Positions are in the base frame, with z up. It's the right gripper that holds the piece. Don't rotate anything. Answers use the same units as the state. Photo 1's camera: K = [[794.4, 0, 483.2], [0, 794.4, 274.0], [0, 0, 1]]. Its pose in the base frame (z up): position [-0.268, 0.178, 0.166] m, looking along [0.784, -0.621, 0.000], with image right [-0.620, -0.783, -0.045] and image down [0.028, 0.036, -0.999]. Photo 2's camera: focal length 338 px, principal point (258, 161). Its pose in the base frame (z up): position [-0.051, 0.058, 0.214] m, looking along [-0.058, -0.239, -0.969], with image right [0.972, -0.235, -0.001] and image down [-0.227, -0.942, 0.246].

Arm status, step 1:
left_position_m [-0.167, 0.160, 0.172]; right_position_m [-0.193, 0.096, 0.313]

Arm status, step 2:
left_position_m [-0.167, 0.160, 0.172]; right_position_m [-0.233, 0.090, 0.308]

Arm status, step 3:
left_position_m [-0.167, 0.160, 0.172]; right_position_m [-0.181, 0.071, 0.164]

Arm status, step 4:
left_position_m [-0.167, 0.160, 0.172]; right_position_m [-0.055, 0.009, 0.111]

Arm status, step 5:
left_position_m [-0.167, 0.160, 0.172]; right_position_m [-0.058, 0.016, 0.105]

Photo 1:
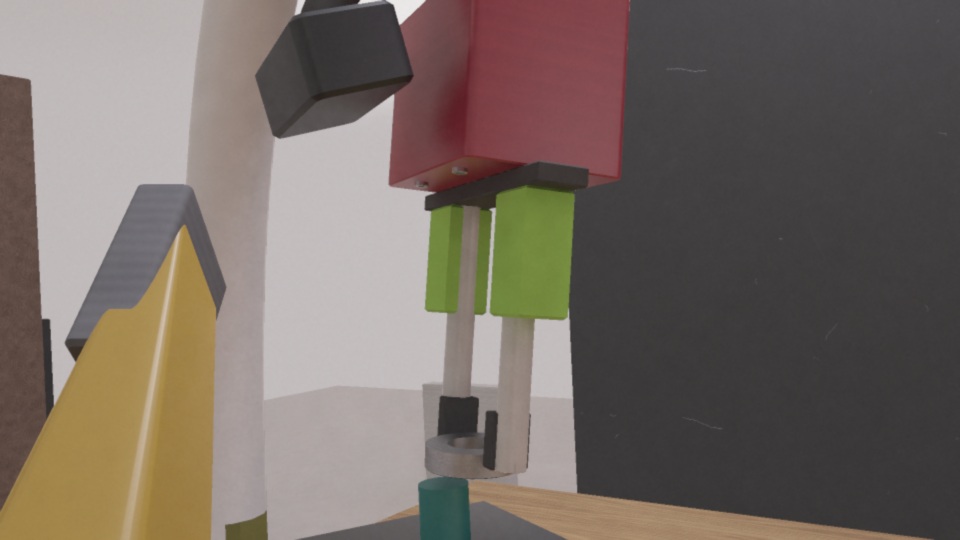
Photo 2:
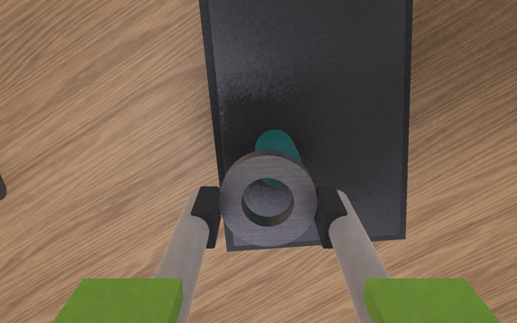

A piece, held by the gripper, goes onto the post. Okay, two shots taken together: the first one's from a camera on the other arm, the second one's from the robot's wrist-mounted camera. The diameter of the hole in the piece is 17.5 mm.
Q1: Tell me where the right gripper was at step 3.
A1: [-0.181, 0.071, 0.164]
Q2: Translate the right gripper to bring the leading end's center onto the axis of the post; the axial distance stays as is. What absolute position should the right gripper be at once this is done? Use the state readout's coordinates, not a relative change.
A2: [-0.052, 0.024, 0.105]
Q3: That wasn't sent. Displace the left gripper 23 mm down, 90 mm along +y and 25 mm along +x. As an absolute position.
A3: [-0.142, 0.250, 0.149]
